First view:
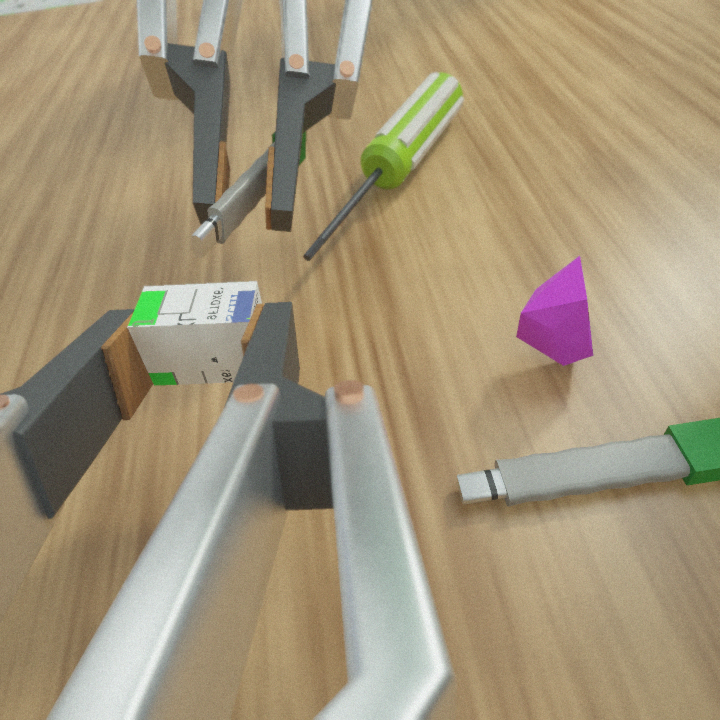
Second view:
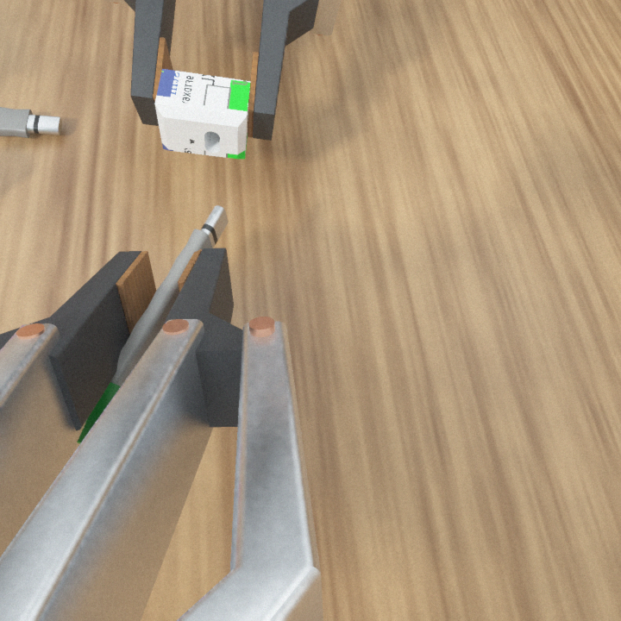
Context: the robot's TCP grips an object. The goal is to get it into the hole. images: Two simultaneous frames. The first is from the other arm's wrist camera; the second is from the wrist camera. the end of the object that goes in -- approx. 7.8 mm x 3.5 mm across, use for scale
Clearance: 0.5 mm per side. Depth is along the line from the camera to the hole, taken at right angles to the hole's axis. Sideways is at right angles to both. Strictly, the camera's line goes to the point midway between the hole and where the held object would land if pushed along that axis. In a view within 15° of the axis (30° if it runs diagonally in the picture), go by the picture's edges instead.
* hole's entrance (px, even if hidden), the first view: [200, 311]
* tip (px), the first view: [197, 246]
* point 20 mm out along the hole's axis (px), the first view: [214, 262]
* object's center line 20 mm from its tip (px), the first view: [232, 209]
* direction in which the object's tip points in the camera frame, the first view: [-0.33, 0.69, -0.65]
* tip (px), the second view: [221, 214]
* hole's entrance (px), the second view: [212, 142]
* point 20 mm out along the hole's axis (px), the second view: [204, 197]
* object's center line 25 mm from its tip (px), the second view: [178, 287]
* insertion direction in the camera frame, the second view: [0.03, -0.91, 0.40]
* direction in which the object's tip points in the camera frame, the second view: [0.36, -0.83, 0.43]
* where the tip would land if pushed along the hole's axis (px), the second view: [230, 141]
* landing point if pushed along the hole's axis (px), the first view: [176, 308]

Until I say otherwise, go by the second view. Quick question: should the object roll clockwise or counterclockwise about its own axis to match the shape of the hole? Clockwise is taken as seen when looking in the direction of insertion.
clockwise

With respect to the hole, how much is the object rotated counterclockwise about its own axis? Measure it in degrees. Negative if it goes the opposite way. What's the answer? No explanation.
9

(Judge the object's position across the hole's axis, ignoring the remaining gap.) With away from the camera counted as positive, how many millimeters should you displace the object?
2 mm

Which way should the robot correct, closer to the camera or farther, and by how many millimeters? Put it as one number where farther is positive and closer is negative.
+2 mm

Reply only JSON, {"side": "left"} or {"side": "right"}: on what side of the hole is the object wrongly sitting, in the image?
{"side": "right"}

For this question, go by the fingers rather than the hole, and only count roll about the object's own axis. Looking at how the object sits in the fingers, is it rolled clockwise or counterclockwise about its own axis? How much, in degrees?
3 degrees clockwise

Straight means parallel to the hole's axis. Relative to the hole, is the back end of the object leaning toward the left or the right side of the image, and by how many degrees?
Toward the left side, 20 degrees

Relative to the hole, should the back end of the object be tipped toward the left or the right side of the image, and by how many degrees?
Toward the right side, 20 degrees
